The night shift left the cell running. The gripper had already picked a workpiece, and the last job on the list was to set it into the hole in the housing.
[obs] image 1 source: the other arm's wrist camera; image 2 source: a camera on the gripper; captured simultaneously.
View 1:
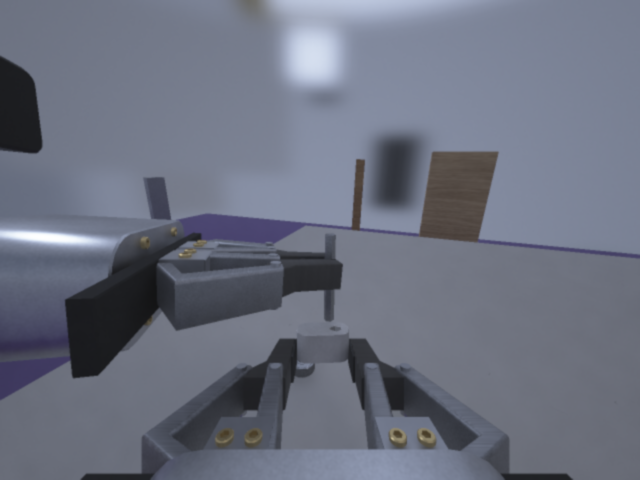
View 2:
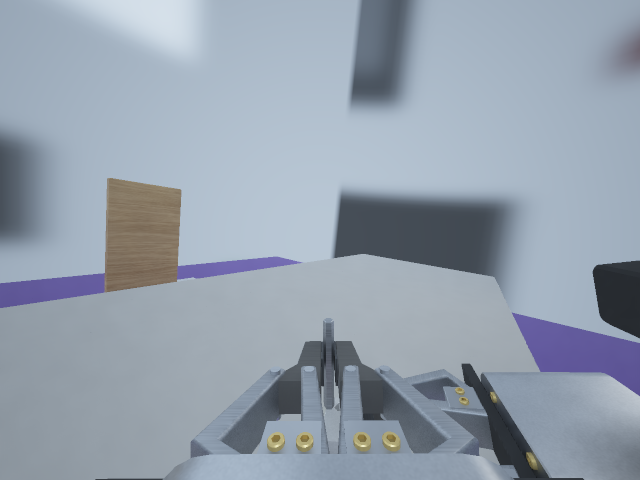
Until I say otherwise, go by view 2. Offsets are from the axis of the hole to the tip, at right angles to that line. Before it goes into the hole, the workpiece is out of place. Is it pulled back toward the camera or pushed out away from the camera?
Pulled back
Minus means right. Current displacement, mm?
7 mm
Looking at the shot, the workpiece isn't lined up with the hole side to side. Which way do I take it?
Right
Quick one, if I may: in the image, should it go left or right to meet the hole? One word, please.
right
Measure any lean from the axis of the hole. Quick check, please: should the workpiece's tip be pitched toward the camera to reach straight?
Yes
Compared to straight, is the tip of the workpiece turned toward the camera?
No
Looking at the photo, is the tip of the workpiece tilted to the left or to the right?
To the left.
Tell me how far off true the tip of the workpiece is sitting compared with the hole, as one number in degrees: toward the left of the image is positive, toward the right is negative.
7°
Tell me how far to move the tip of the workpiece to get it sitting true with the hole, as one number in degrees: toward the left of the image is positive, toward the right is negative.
-7°
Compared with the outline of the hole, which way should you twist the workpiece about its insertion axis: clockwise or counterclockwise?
Twist it clockwise.
